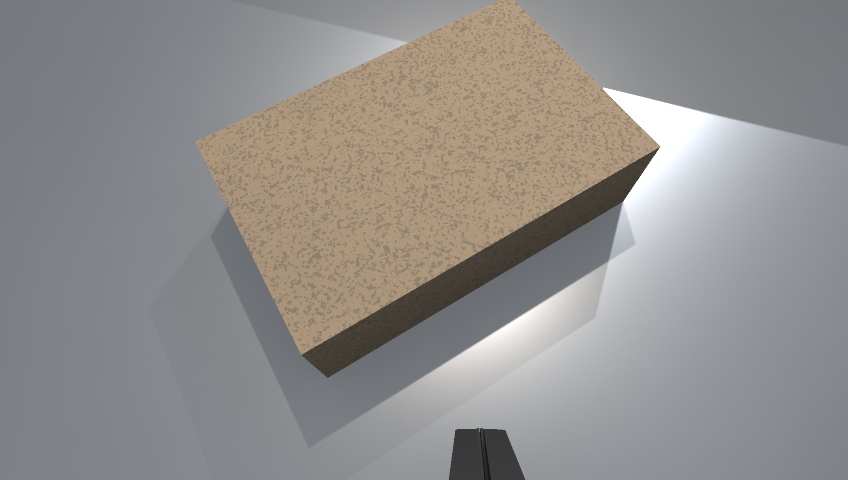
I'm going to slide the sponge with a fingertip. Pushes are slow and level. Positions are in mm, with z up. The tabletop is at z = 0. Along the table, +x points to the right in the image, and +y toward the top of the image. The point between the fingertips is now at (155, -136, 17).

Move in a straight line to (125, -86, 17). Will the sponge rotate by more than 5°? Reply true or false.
true

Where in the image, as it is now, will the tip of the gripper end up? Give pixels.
(366, 245)
